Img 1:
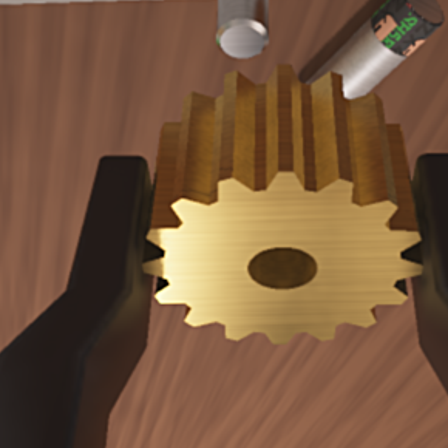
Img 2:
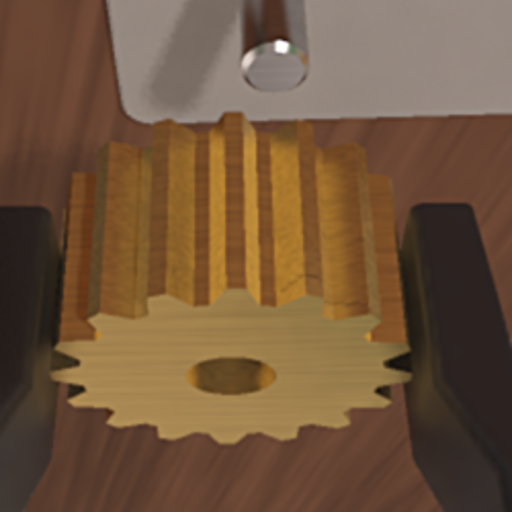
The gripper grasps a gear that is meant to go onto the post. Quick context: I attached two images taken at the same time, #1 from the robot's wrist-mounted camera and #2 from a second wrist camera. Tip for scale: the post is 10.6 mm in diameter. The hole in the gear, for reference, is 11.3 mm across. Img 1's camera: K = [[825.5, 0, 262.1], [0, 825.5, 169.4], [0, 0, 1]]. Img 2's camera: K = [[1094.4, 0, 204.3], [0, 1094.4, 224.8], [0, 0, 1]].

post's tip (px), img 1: [242, 42]
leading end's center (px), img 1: [281, 161]
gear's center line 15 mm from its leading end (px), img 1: [281, 225]
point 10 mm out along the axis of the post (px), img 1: [241, 77]
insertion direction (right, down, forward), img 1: [0.00, -0.79, 0.62]
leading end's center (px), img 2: [229, 214]
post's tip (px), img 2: [275, 72]
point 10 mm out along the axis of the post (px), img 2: [278, 119]
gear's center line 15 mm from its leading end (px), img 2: [230, 312]
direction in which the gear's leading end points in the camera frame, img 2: [0.00, -0.84, 0.54]
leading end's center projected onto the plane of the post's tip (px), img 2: [227, 64]
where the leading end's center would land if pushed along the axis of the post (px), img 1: [279, 48]

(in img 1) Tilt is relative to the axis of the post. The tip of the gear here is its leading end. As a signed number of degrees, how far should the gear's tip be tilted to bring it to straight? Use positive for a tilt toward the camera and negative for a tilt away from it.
+6°

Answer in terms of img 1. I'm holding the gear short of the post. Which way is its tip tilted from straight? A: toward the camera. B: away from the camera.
B

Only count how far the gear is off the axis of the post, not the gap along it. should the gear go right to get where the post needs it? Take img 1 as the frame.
no

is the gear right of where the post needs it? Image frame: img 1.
yes

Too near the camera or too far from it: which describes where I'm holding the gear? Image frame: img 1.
Too far from it.

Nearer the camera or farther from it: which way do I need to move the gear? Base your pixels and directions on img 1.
Nearer the camera.

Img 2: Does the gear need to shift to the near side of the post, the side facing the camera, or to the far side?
far

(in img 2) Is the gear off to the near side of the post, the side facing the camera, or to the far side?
near

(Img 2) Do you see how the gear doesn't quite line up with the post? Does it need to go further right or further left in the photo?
It needs to go further right.

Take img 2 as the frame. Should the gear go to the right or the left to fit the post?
It should go to the right.
